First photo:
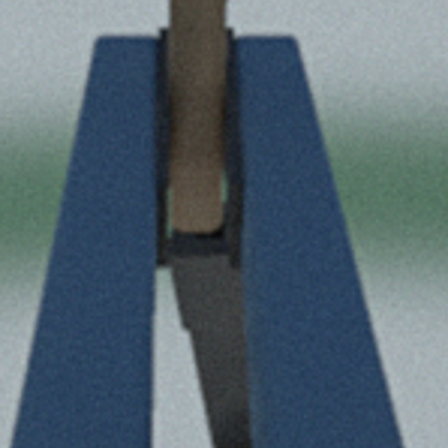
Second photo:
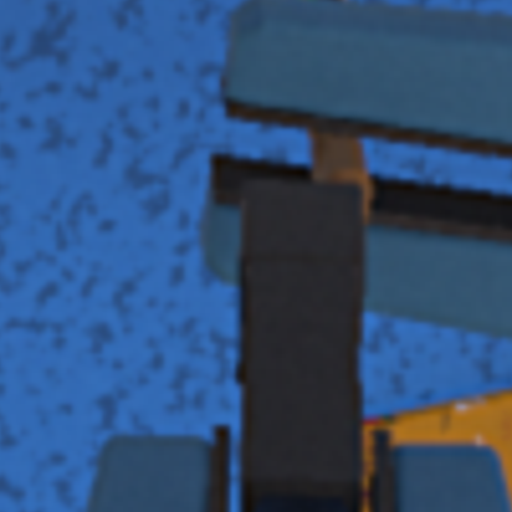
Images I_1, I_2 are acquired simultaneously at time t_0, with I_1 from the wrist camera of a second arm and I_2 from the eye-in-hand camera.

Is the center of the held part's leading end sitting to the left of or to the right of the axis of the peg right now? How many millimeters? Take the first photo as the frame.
Right, 2 mm
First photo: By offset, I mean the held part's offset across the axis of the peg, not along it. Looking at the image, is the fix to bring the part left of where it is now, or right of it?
The fix is to bring it left.
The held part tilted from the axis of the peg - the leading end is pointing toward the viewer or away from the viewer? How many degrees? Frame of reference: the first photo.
Toward, 1°
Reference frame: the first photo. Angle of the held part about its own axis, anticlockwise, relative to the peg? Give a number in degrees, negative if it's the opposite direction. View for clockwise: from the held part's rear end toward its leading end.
7
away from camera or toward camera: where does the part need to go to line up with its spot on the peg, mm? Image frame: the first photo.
toward camera, 3 mm
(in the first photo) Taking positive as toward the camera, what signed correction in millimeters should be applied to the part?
+3 mm
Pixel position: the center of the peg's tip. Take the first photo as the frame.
(195, 223)
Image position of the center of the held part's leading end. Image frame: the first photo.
(217, 226)
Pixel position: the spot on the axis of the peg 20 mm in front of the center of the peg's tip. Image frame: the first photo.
(194, 350)
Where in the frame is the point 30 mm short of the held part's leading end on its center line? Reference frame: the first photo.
(248, 402)
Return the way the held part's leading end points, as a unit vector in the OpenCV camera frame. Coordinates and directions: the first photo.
[-0.15, -0.79, -0.59]
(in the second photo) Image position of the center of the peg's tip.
(345, 206)
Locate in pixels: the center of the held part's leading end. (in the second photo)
(300, 246)
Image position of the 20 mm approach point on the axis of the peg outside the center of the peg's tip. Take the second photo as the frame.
(358, 295)
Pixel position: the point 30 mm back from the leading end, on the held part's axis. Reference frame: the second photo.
(299, 455)
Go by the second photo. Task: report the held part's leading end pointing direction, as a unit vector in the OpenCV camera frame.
[0.00, -0.58, 0.81]
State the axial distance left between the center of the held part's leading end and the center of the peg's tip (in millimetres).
3 mm
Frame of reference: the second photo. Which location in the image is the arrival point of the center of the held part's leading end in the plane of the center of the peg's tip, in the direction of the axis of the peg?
(299, 233)
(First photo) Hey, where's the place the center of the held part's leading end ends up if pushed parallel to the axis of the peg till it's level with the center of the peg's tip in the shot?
(218, 204)
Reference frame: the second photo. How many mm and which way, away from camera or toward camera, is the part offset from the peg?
2 mm away from the camera.
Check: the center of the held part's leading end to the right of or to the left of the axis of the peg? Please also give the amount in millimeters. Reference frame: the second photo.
Left, 4 mm
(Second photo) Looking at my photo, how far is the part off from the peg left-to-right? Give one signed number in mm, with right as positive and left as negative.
-4 mm
